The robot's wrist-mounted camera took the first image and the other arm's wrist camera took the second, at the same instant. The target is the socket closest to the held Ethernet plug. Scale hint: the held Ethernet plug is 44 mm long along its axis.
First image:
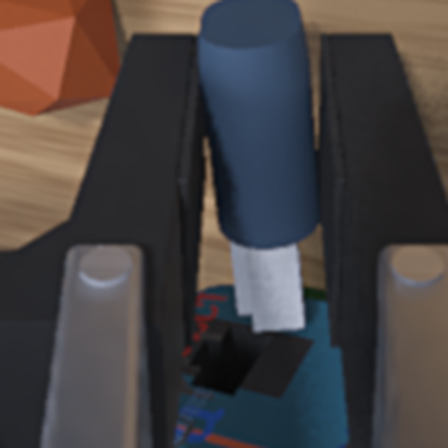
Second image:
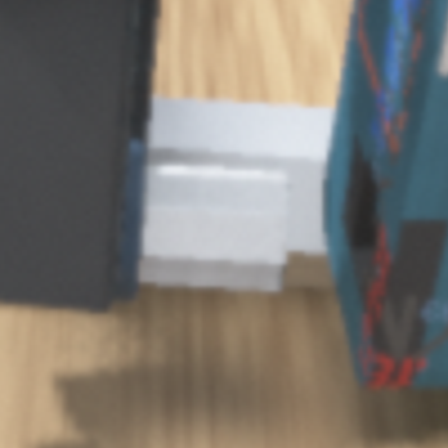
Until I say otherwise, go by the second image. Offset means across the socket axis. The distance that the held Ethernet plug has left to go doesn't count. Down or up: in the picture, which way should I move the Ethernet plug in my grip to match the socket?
up
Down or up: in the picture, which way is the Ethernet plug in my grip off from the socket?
down
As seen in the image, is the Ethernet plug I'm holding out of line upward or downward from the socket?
downward
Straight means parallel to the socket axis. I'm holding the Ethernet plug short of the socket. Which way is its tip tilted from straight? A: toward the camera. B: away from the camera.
A
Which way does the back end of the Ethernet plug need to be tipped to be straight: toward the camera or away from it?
The back end needs to be tipped toward the camera.
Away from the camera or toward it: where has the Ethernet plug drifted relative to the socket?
Away from it
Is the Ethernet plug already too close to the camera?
No
